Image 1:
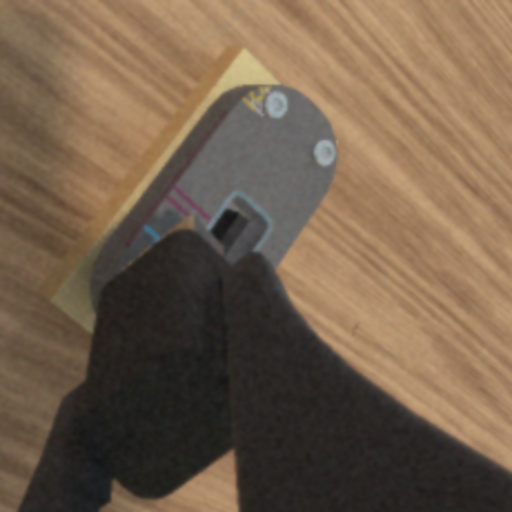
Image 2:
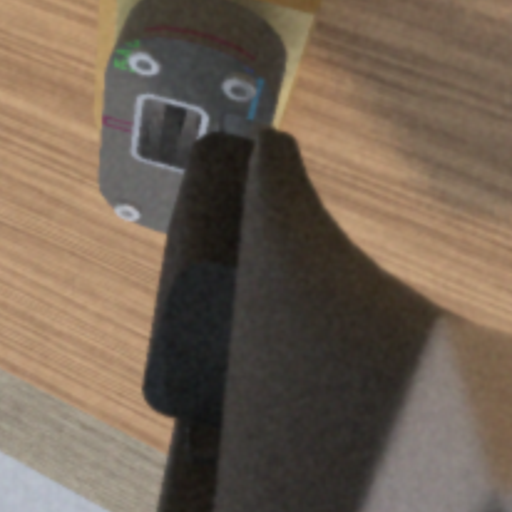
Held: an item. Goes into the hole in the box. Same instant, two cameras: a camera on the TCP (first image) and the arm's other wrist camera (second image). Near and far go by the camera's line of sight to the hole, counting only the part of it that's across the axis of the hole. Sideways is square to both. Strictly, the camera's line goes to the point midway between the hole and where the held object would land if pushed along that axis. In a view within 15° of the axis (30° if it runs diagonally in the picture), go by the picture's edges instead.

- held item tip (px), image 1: [170, 260]
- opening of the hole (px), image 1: [226, 247]
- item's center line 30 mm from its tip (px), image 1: [168, 407]
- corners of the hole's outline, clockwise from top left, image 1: [236, 192], [270, 224], [216, 303], [179, 272]
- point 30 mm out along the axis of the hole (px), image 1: [339, 296]
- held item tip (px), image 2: [234, 168]
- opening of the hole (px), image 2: [168, 135]
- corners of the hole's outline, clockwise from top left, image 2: [143, 95], [203, 112], [190, 171], [136, 156]
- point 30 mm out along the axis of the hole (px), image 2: [97, 345]
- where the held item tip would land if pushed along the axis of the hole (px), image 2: [246, 123]
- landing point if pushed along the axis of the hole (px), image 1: [151, 250]

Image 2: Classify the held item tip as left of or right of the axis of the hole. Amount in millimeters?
right, 10.0 mm

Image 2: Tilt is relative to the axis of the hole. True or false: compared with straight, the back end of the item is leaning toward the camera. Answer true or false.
true

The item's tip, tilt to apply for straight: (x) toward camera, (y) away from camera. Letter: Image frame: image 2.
x

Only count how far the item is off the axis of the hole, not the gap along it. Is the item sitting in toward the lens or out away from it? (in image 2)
in

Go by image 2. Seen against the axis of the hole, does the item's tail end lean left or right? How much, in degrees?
right, 5°

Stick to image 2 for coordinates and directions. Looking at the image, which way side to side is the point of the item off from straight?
Left

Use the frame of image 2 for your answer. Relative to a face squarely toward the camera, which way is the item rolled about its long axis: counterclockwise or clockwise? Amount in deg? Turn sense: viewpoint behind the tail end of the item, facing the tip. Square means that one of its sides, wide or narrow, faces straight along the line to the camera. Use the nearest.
clockwise, 13°
